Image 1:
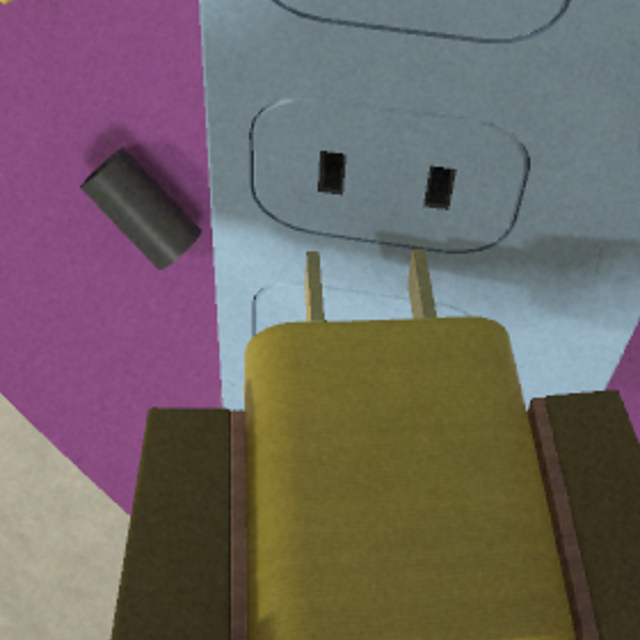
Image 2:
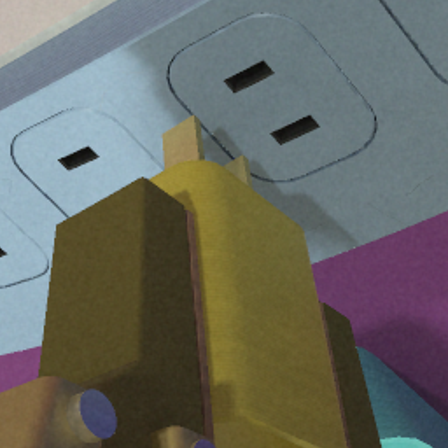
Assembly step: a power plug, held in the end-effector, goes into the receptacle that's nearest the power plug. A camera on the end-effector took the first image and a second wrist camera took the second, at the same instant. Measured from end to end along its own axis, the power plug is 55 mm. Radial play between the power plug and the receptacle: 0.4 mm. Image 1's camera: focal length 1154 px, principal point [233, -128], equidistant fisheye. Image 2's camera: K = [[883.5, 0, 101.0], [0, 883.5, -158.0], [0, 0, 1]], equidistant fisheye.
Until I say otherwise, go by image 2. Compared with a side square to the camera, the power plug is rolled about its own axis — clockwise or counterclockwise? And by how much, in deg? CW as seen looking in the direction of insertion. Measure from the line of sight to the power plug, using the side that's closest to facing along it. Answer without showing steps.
counterclockwise, 32.9 deg
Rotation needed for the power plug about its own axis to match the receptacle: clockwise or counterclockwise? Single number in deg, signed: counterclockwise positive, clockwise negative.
0.0
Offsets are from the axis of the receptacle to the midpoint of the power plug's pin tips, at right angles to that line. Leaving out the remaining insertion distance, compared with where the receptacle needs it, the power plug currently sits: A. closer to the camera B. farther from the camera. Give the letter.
B
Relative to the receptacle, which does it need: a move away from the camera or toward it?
toward
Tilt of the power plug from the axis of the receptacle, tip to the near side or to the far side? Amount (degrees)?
near side, 1.4 deg
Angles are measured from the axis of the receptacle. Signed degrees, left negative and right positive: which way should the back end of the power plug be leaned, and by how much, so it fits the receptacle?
-16.4°
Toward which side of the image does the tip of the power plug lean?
Left
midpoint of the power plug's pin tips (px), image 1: [363, 266]
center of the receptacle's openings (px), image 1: [385, 181]
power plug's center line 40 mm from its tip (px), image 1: [396, 550]
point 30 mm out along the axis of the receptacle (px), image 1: [344, 407]
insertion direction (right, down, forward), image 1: [0.22, -0.59, 0.78]
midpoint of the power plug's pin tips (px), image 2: [205, 145]
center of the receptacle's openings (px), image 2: [272, 104]
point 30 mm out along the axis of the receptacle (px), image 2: [242, 246]
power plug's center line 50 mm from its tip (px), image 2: [239, 429]
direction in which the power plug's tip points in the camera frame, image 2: [0.00, -0.45, 0.89]
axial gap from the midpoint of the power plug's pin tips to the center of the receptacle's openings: 4.6 mm
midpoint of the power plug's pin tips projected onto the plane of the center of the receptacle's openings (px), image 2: [210, 126]
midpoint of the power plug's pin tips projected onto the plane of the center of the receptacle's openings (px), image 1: [369, 236]
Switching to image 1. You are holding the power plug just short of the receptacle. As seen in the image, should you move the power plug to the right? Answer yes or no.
Yes
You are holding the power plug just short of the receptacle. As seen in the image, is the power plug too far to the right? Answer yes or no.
No
